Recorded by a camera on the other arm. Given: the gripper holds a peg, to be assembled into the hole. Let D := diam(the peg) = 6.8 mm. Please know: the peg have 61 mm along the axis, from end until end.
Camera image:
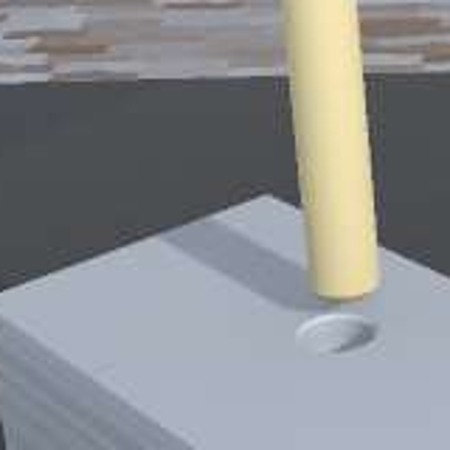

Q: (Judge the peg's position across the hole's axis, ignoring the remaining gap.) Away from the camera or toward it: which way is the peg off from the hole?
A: away
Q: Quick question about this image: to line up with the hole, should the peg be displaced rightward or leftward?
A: It should be displaced leftward.
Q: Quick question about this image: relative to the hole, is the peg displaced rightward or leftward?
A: It's displaced rightward.
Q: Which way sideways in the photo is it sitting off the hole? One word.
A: right
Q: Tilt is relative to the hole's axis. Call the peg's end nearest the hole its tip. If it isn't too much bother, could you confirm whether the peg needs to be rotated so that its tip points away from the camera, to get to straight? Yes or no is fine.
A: Yes
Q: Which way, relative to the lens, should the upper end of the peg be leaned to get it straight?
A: Toward the lens
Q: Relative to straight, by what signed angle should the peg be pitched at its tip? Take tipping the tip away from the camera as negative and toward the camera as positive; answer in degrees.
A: -6°
